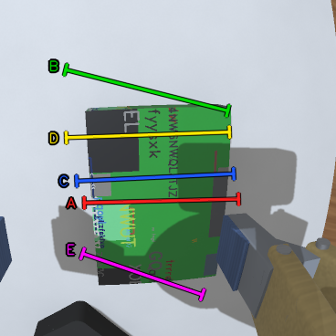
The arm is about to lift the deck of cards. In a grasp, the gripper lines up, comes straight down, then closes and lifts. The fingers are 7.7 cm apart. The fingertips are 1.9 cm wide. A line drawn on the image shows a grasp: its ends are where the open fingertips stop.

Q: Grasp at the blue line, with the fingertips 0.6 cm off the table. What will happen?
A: It's held firmly, and lifts cleanly.
